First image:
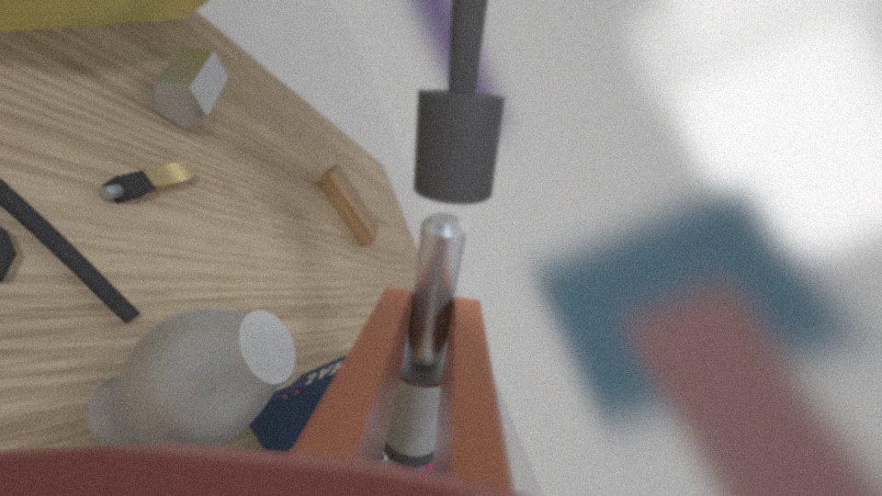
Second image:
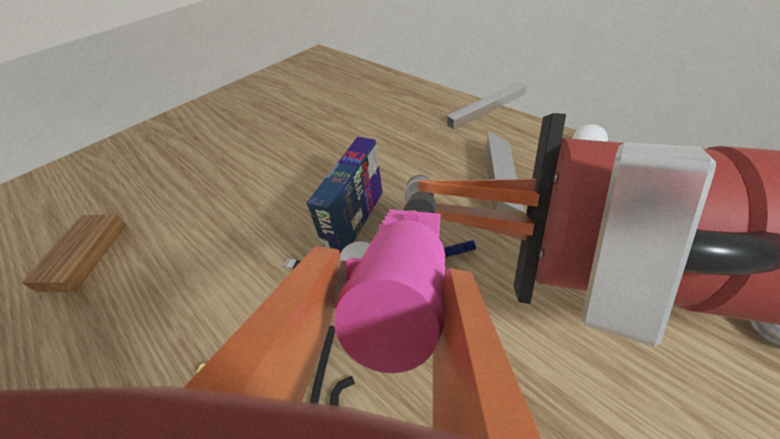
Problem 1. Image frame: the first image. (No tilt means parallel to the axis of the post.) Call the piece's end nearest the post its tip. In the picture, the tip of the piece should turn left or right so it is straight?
left
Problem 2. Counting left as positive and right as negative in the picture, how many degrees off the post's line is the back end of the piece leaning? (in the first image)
4°
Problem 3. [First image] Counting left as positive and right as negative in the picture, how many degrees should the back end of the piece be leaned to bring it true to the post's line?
-4°
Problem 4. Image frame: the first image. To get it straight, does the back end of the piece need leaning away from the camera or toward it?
Toward the camera
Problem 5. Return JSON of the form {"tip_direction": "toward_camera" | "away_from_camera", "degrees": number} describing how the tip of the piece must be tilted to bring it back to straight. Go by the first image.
{"tip_direction": "away_from_camera", "degrees": 3}
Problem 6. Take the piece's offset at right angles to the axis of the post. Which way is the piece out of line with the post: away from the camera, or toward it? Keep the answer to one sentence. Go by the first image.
It is out of line toward the camera.
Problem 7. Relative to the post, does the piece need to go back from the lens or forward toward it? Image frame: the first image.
Back from the lens, 1 mm.
